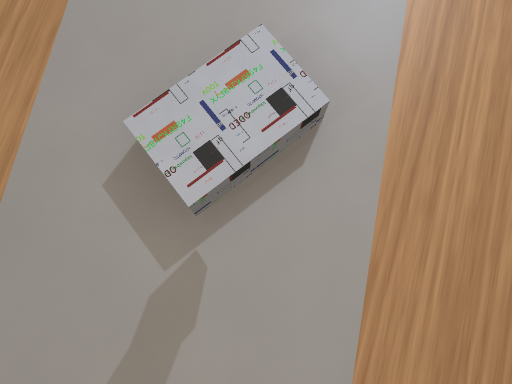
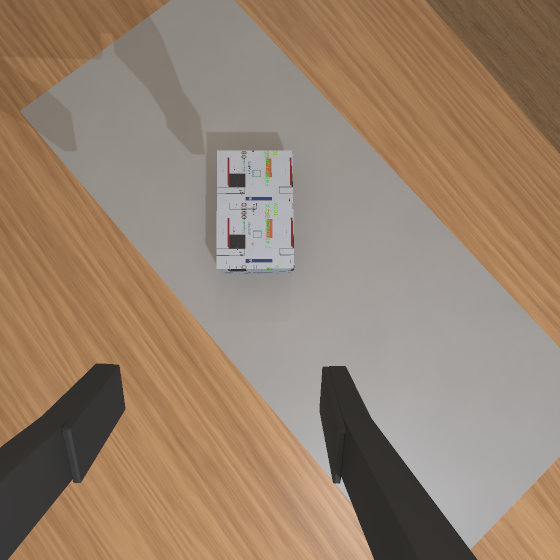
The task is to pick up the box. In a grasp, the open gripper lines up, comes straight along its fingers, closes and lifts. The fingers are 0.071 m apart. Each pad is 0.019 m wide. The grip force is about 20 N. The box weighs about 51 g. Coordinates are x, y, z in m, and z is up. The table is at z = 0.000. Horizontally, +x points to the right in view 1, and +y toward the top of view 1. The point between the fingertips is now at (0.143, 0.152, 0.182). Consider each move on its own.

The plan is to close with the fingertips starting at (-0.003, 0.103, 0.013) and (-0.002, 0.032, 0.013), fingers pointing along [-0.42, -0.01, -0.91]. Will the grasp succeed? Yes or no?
No

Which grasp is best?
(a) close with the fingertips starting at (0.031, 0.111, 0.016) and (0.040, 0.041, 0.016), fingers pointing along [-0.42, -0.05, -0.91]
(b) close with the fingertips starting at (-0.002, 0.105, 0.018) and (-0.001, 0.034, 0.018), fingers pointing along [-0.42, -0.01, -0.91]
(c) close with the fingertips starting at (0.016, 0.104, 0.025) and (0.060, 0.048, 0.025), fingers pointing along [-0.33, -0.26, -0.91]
(c)

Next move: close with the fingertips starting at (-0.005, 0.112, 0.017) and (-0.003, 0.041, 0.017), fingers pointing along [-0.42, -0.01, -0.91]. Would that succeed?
No

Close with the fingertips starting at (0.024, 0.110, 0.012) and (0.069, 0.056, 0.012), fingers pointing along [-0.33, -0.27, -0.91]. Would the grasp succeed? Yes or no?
Yes

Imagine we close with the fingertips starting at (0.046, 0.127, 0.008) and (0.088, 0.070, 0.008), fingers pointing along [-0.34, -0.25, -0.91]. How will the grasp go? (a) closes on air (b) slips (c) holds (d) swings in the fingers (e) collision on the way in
c

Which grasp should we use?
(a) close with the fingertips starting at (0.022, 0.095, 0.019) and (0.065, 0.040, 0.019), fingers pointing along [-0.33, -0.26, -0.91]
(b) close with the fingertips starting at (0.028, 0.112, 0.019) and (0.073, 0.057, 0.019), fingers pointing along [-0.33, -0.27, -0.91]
(b)

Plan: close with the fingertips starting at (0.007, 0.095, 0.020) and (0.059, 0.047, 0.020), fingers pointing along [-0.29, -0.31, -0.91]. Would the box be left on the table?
No.

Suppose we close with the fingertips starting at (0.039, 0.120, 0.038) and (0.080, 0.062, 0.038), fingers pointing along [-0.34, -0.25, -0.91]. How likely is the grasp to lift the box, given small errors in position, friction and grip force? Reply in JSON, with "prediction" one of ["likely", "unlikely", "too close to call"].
{"prediction": "unlikely"}

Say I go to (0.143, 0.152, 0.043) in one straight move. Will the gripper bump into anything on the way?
No

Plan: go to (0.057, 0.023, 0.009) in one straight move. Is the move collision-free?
No

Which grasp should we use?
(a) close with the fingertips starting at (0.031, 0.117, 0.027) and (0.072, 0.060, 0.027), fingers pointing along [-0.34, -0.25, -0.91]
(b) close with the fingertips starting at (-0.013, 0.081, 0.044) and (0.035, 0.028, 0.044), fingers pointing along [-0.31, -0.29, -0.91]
(a)

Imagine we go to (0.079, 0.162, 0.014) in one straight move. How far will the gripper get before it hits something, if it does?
All the way
